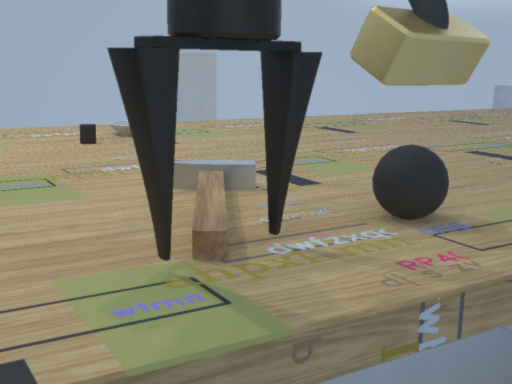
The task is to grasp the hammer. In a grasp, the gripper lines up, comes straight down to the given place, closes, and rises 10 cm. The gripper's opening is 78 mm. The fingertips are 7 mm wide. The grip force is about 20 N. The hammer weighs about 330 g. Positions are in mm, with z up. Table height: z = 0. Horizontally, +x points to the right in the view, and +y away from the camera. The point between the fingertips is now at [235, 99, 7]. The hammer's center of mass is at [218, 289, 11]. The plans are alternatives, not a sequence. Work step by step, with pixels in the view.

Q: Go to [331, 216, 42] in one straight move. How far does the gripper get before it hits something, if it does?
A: Path of the gripper's tip: [223, 245] to [357, 157]
Height above the table: 7 mm to 42 mm
After 25 mm, a finger hits the hammer at [195, 230].
Answer: About 25 mm

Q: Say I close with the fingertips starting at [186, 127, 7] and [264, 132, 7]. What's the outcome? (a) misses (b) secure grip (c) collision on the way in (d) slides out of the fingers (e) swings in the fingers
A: Open fingertips: [146, 230] and [270, 230]
Their height above the table: 7 mm
Way in: clear.
The fingers overlap it by 10 mm from their tips.
Width at the pads: 20 mm
Once gripped, the pads press on it head-on.
Weight: about 330 g
Center of mass: [214, 178], 159 mm horizontally from the middle of where it's gripped
That's more twist than the pads can resist.
Answer: e

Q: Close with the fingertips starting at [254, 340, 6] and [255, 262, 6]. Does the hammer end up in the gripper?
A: Open fingertips: [255, 174] and [255, 190]
Their height above the table: 6 mm
Way in: clear.
The fingers overlap it by 17 mm from their tips.
Width at the pads: 22 mm
Once gripped, the pads press on it head-on.
Weight: about 330 g
Center of mass: [214, 178], 38 mm horizontally from the middle of where it's gripped
The pads can hold that.
Answer: Yes
